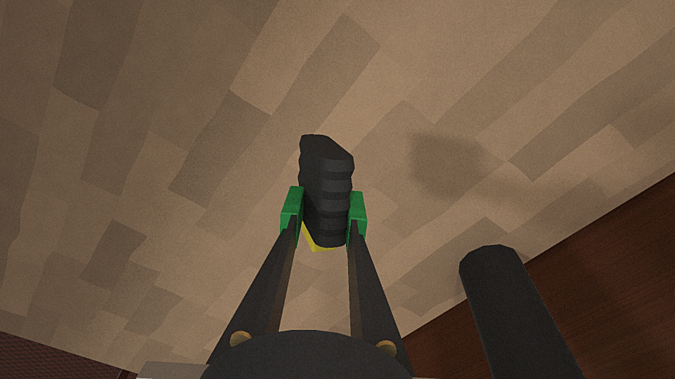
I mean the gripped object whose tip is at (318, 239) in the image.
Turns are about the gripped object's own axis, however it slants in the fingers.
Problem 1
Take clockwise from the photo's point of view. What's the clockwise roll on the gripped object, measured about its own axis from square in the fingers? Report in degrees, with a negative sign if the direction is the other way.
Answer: -19
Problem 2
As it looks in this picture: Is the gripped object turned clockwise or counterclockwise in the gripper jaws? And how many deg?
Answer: counterclockwise, 19°
